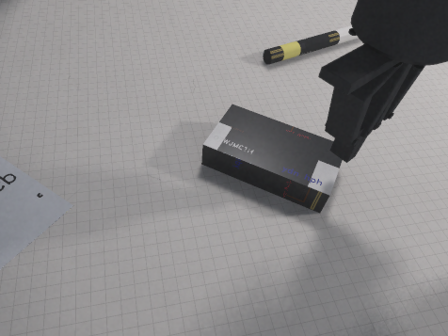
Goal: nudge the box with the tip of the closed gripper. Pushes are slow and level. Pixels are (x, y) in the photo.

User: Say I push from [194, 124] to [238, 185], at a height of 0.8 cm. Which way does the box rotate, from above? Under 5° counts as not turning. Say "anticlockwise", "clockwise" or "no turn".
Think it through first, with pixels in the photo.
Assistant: In the photo, it goes mostly down.
The center of mass is at [273, 155].
The push's line passes left of the center of mass.
Pushing down, left of the center of mass, turns it counterclockwise.
Answer: anticlockwise
